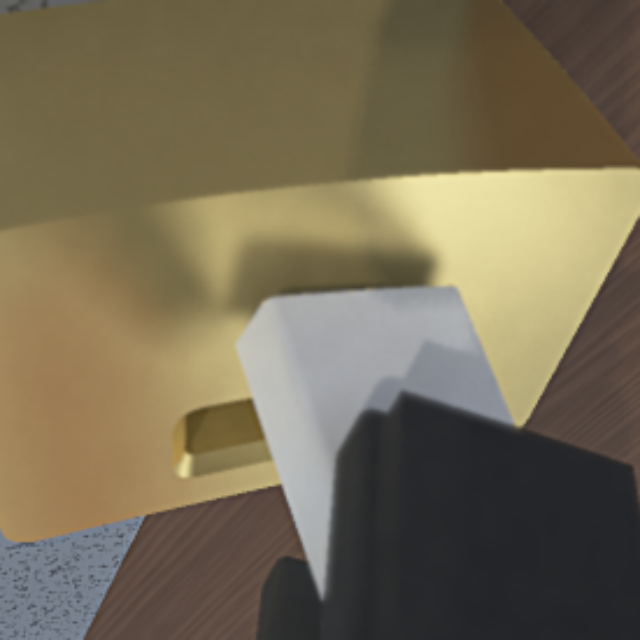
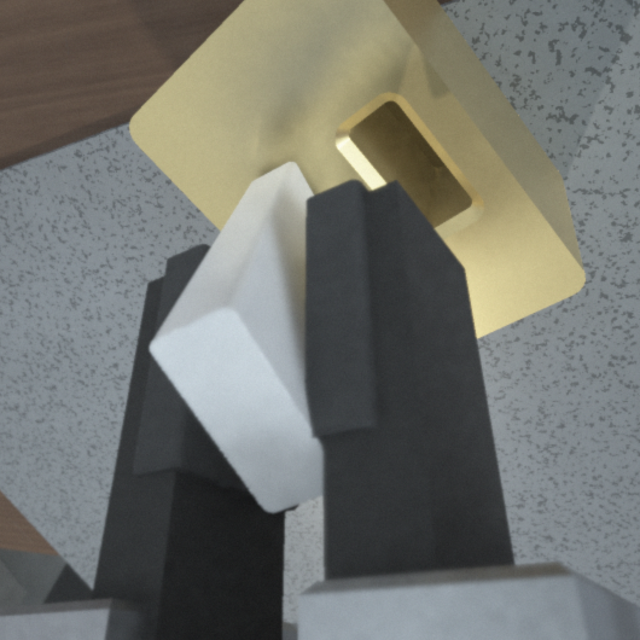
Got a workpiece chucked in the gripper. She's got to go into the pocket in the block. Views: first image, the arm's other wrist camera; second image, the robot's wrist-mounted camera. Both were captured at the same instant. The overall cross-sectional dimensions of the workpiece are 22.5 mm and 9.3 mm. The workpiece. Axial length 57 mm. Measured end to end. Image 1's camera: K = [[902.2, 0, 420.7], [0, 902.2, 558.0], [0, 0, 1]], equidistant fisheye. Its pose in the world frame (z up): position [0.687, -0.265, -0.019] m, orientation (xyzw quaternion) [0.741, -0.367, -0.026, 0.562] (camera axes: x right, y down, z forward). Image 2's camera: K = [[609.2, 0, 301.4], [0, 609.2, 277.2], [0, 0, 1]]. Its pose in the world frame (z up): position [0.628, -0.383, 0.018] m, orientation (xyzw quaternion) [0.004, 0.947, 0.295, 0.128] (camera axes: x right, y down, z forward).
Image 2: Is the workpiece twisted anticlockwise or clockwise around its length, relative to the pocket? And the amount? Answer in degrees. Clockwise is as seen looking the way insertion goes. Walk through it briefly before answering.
Across its tip, its midline runs from (279, 236) to (324, 214)
Matched to the pocket, that would run from (282, 240) to (321, 210)
So it's rolled about 12° clockwise
Final answer: clockwise, 12°
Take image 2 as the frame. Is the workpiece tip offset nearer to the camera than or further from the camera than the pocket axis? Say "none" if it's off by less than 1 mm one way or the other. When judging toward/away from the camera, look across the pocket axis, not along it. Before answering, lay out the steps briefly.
Image 2: tip at (302, 225), pocket at (409, 173)
Image 1: tip at (349, 313), pocket at (284, 426)
Let g be the gap along the axis, d the offset away from image 2's camera, and s the offset to the right in image 2
s ≈ -14.3 mm
In image 2 it looks 12.8 mm out along the axis: 0.43 g + 0.89 d + 0.15 s = 12.8
In image 1 it looks -8.3 mm out along the axis: 0.84 g - 0.52 d + 0.13 s = -8.3
Solving: g = 2.1 mm, d = 15.8 mm
Final answer: further
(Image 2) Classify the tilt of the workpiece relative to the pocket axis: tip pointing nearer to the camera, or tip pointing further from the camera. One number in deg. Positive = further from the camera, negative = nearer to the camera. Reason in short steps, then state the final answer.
If it were straight, the workpiece would be seen about 33° from end-on
It's seen about 20° from end-on
Its tail end leans 33 - 20 = 13° nearer to the camera, so its tip points further from the camera
Final answer: 13
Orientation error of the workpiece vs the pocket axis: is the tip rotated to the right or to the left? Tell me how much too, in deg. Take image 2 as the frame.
left, 5°
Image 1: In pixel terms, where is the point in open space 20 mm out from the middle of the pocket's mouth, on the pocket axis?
(341, 572)
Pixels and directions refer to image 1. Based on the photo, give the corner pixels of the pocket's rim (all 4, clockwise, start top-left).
(189, 420), (382, 383), (366, 432), (188, 470)
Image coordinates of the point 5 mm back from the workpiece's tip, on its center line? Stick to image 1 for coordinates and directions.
(365, 357)
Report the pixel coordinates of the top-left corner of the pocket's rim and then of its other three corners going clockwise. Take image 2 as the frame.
(342, 137), (391, 100), (475, 209), (426, 238)
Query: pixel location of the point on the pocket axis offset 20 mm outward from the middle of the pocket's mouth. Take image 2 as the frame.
(395, 233)
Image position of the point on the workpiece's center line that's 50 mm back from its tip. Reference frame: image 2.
(261, 379)
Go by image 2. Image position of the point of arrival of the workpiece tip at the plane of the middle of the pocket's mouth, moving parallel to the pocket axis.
(304, 220)
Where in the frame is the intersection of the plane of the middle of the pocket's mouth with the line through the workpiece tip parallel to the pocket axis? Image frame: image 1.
(342, 298)
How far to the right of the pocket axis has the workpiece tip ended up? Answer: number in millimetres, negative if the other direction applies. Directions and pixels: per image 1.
11.2
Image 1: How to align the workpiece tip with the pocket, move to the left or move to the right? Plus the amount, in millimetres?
left, 11.2 mm
